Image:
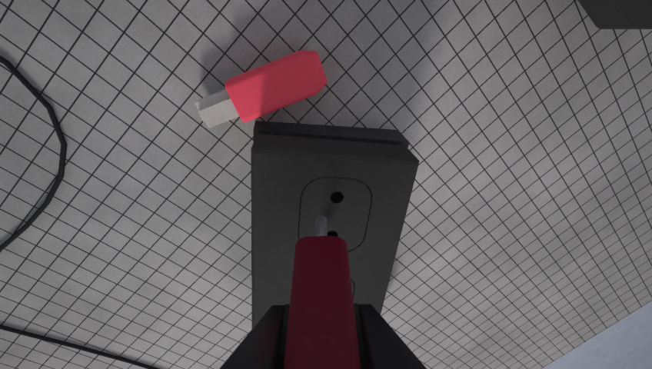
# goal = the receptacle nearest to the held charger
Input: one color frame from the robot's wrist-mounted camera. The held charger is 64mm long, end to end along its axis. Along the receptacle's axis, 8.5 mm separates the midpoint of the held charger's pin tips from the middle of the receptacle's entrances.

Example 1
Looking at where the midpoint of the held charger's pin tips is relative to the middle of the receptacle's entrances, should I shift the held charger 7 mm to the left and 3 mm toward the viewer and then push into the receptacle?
Not yet. That move goes the wrong way. Tilt the held charger's rear end 4 deg to the right and 5 deg toward the viewer, pivoting on its tip. Twist it 6 deg clockwise, as seen from its rear end. Move the held charger 7 mm to the right and 3 mm toward the viewer. Then push it straight in.

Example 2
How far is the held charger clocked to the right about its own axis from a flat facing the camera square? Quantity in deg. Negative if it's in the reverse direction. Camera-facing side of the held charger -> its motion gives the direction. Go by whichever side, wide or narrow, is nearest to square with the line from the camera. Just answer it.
0
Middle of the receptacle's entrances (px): (334, 217)
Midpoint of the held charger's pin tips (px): (321, 238)
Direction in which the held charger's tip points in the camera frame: [-0.02, -0.53, 0.85]
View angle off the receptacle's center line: 32 deg
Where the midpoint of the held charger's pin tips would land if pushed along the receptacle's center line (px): (319, 226)
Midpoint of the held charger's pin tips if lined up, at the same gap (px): (336, 228)
